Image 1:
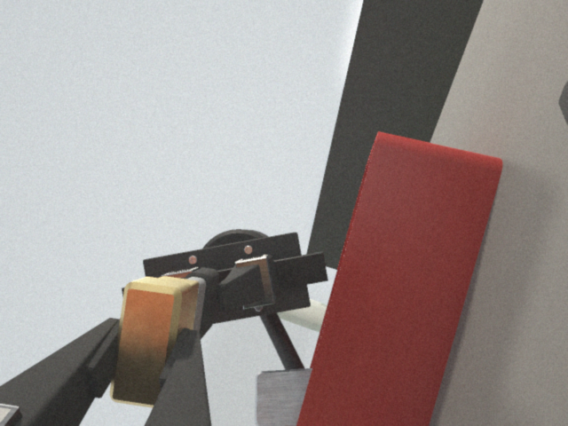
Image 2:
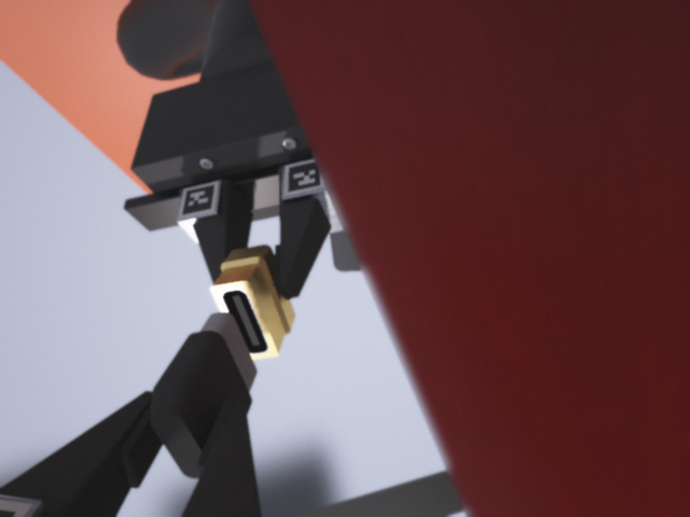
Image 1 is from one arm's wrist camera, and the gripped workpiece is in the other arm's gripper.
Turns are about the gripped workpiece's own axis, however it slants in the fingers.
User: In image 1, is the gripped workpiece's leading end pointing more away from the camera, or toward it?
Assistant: toward

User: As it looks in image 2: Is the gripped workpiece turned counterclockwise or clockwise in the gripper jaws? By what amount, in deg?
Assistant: 18° counterclockwise
